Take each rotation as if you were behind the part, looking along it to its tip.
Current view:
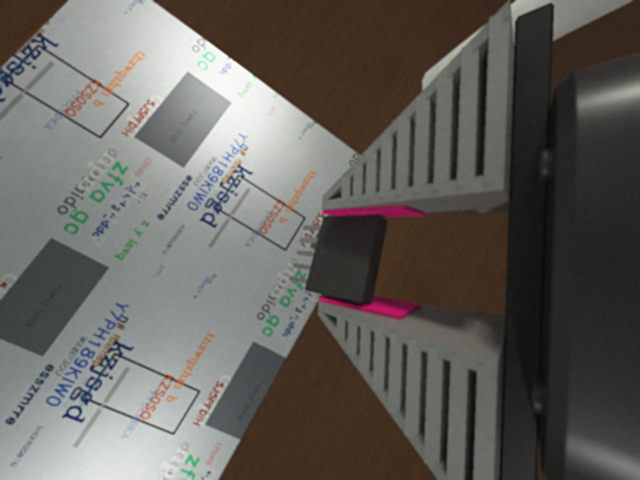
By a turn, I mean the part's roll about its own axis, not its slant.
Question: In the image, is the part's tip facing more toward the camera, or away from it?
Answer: Away
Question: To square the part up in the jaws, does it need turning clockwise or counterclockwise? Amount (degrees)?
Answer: Counterclockwise, 18°
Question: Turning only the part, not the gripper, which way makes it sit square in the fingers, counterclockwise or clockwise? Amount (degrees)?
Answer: Counterclockwise, 18°
